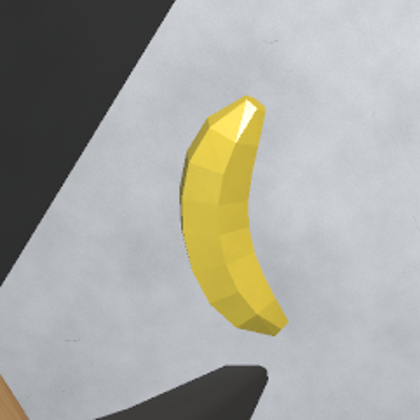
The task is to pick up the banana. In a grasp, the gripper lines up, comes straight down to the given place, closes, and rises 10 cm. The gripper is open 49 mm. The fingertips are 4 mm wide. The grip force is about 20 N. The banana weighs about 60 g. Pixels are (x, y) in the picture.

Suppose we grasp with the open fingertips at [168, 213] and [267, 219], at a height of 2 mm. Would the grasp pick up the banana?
Yes
